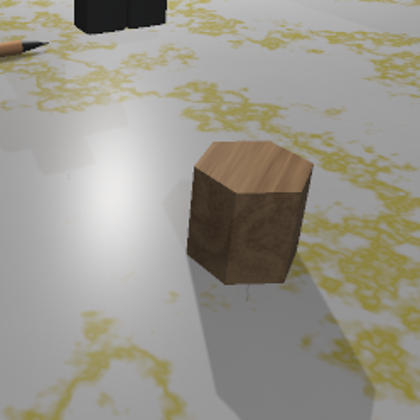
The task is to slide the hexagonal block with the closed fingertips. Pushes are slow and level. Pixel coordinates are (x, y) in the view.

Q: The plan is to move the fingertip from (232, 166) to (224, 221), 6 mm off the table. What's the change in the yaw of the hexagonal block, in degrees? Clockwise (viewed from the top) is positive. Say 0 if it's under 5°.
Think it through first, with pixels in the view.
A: In the view, it goes mostly down.
The center of mass is at (247, 210). Projected to the push's height, it's at (243, 239).
The push's line passes left of the center of mass.
Pushing down, left of the center of mass, turns it counterclockwise.
Answer: -23
